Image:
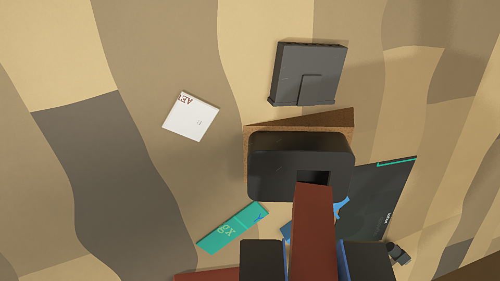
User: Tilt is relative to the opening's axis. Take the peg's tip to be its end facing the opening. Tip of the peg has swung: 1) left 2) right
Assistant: 2
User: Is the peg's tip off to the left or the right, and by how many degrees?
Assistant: The right, 9°
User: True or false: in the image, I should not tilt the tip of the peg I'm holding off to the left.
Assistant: False
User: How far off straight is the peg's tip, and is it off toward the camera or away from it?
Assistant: 4°, toward the camera
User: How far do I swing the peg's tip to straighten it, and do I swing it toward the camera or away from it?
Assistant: 4°, away from the camera
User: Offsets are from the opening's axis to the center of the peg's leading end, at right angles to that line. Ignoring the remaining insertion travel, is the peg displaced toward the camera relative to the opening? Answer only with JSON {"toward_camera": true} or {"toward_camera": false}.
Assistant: {"toward_camera": true}
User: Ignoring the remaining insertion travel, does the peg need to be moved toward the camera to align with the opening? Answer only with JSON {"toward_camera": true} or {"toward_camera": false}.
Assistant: {"toward_camera": false}
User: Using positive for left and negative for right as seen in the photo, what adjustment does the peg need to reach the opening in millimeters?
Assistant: -2 mm
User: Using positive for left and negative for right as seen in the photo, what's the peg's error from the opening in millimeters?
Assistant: +2 mm
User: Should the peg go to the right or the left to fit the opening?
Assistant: It should go to the right.
